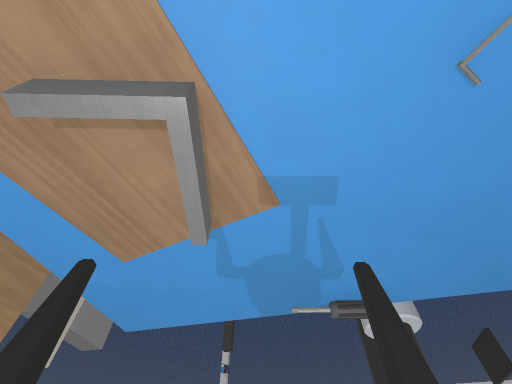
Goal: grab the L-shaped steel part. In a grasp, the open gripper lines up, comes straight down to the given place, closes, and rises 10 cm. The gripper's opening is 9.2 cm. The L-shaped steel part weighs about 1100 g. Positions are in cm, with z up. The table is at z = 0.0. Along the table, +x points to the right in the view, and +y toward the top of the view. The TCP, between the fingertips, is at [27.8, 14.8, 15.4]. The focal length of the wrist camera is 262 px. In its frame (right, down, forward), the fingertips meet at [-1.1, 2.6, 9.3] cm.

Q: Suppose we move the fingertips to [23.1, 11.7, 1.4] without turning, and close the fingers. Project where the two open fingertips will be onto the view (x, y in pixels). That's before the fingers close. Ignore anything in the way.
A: [133, 145] and [242, 146]

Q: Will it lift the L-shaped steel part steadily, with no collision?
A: Yes.

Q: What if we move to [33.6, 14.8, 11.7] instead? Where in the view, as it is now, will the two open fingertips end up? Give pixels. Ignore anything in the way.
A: [258, 195] and [455, 197]

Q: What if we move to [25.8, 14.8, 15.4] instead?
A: [38, 262] and [297, 265]

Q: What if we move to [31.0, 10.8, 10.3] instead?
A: [214, 230] and [367, 232]

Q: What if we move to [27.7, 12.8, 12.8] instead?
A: [134, 241] and [325, 243]

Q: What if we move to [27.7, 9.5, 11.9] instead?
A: [157, 266] and [313, 267]

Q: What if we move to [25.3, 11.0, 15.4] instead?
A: [71, 313] and [278, 315]

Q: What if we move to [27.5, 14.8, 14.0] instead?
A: [105, 232] and [336, 235]
